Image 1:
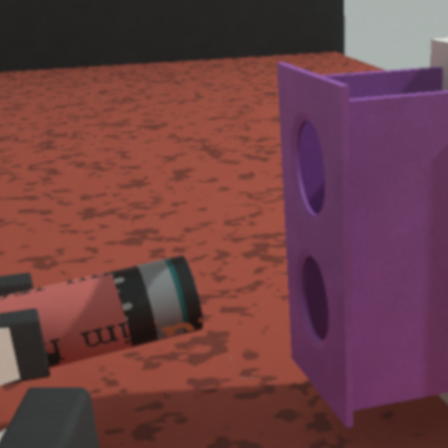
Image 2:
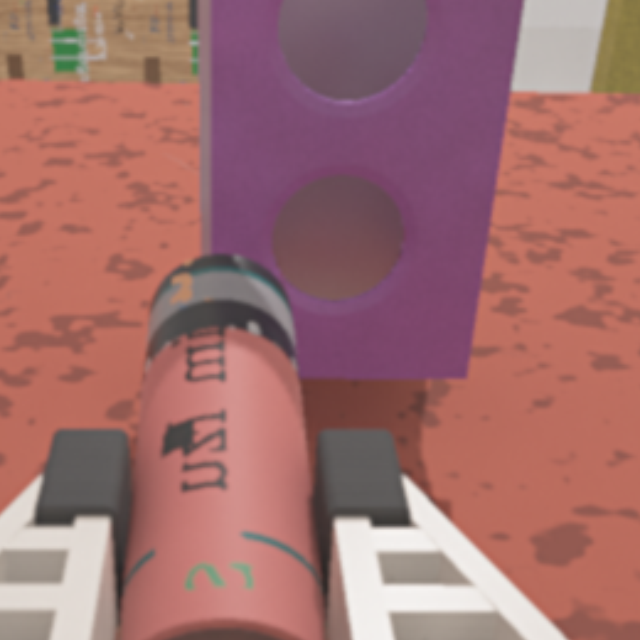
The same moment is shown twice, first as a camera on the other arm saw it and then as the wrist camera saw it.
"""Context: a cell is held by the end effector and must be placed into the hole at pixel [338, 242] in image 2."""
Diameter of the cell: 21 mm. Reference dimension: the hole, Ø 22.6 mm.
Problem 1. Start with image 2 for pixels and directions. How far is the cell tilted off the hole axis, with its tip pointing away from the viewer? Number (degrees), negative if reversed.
-5
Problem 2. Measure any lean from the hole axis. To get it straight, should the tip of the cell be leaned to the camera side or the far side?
Lean it 5° to the far side.
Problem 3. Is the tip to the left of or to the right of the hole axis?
Left
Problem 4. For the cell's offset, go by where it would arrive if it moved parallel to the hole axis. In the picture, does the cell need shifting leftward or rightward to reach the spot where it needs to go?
It needs shifting rightward.
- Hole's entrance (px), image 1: (311, 299)
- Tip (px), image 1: (193, 292)
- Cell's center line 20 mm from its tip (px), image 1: (121, 309)
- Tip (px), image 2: (220, 316)
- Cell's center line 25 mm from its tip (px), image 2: (221, 417)
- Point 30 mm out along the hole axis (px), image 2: (356, 320)
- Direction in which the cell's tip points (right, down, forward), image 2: [0.00, -0.64, 0.77]
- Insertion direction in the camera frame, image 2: [0.00, -0.56, 0.83]
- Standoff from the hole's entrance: 28 mm
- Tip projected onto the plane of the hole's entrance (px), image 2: (221, 245)
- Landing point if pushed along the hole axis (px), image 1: (289, 278)
